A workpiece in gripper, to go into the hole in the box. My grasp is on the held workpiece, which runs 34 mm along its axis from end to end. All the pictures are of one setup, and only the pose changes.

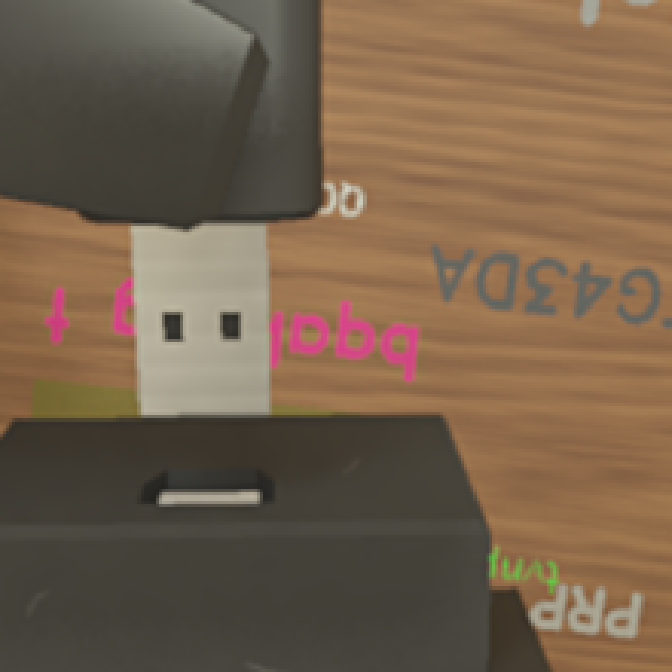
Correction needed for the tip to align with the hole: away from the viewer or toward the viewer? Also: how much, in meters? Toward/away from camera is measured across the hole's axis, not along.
0.000 m
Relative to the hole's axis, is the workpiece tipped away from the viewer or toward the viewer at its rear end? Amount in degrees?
0°
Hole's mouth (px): (209, 485)

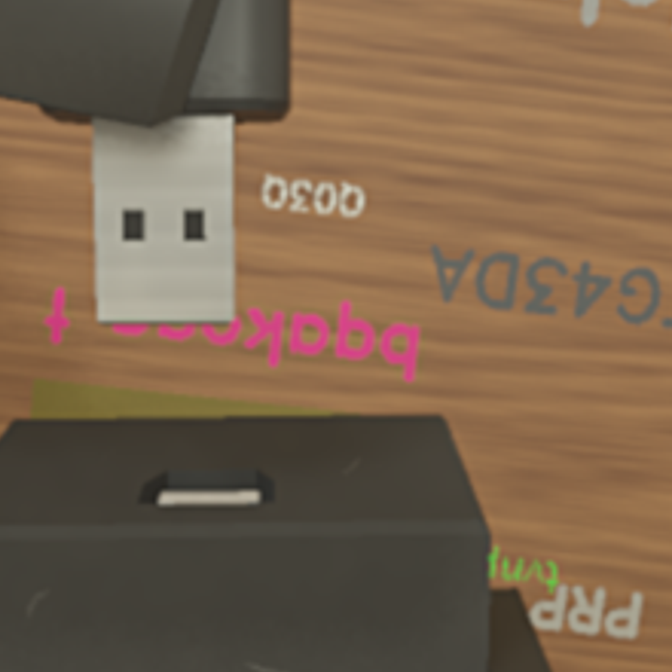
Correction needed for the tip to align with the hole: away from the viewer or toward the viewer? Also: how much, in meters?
0.003 m away
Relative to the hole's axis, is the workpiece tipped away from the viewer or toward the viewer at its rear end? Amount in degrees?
7° away
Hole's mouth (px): (209, 485)
